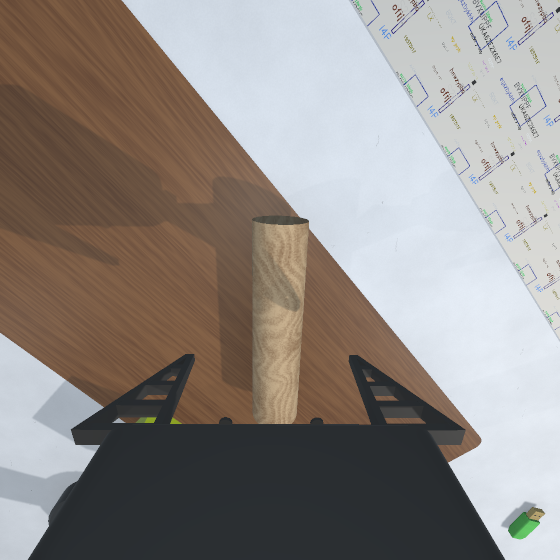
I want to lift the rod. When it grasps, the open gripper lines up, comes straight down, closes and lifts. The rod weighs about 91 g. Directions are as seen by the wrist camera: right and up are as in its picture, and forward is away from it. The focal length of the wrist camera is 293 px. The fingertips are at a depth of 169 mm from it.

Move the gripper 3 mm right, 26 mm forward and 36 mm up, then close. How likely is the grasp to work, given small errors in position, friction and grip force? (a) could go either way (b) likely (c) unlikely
b

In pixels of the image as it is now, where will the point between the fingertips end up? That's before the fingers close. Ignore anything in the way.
[278, 293]

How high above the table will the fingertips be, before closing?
22 mm
